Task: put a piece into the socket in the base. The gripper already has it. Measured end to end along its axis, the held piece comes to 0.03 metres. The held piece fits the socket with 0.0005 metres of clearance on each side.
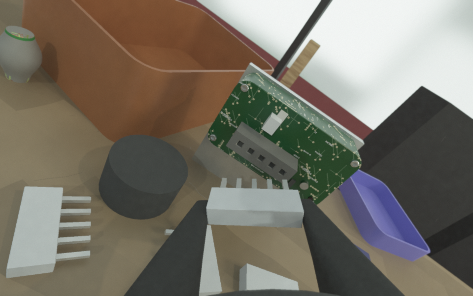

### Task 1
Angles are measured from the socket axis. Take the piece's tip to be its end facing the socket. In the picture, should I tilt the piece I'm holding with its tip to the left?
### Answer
No
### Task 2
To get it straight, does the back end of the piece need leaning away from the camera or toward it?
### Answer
Away from the camera
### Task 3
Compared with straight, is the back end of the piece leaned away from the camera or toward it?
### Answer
Toward the camera
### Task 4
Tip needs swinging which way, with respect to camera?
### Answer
Toward the camera.
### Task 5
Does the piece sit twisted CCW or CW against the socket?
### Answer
It sits twisted 32° CCW.
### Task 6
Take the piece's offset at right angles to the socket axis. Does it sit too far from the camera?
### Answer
No.
